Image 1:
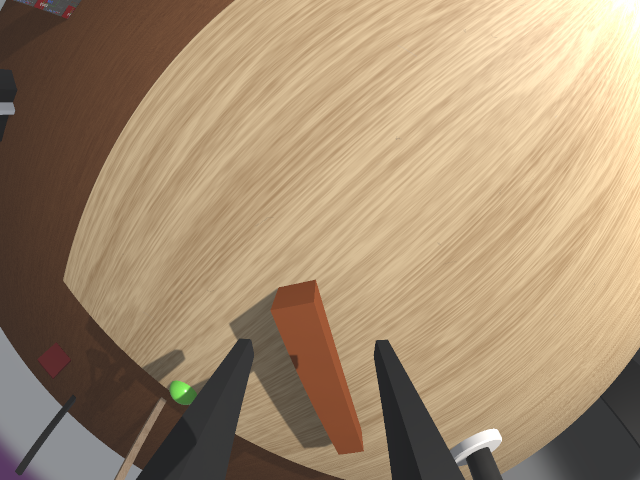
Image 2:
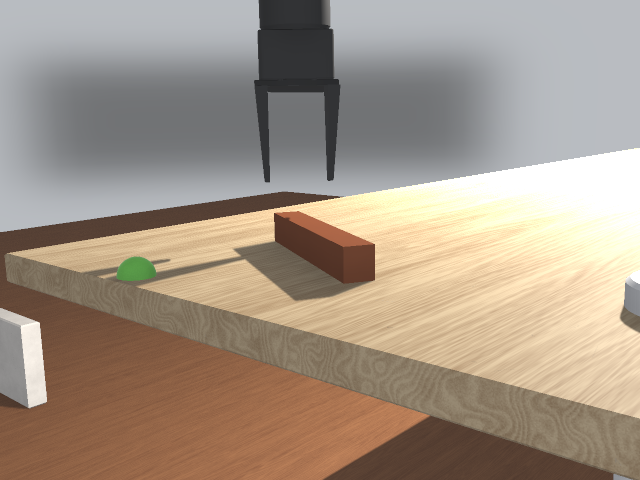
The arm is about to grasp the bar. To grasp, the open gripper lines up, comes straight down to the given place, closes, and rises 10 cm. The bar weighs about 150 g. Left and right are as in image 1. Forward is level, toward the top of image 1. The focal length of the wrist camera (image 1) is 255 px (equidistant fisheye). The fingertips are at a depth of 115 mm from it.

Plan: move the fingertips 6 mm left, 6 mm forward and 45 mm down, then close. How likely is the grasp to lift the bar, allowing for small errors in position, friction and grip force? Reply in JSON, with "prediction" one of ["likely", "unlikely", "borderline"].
{"prediction": "borderline"}

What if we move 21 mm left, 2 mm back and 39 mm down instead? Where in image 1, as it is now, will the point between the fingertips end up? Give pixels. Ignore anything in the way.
(282, 309)

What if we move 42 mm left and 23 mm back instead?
(237, 374)

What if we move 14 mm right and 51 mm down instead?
(337, 297)

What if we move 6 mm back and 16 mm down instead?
(314, 338)

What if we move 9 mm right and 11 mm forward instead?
(331, 331)

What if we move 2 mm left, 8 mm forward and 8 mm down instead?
(309, 326)

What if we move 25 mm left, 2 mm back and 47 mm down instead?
(278, 302)

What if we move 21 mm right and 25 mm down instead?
(352, 320)
